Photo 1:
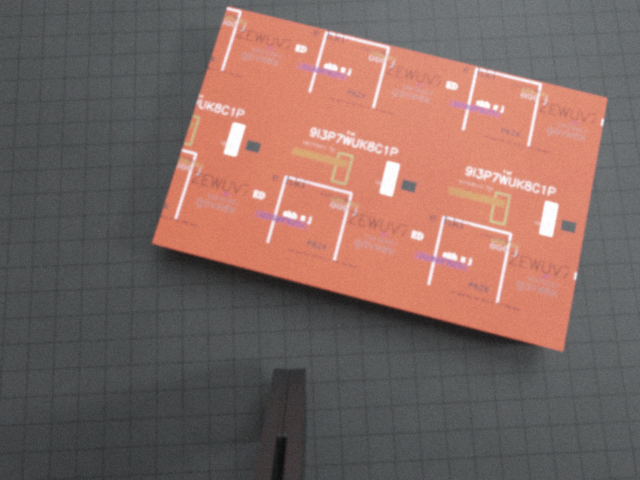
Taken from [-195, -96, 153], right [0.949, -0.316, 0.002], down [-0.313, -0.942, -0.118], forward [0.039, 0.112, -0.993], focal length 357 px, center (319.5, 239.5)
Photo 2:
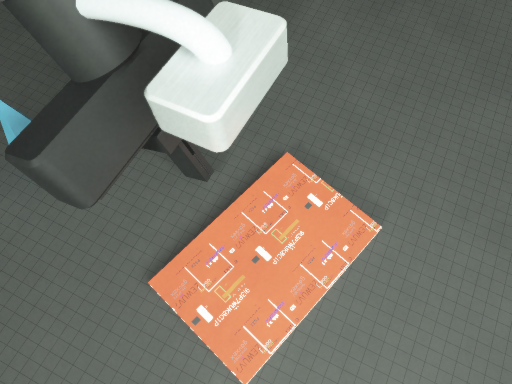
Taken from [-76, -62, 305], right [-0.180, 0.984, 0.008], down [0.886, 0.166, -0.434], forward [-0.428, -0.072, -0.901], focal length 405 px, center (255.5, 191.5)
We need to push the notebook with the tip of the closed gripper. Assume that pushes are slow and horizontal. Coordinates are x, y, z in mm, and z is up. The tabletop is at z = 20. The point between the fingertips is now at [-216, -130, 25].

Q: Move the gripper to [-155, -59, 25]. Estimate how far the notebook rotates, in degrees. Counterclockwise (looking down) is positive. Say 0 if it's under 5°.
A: 0

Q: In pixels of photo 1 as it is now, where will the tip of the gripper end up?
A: [389, 151]

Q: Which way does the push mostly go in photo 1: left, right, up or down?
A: up

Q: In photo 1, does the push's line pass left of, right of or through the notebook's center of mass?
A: Through it
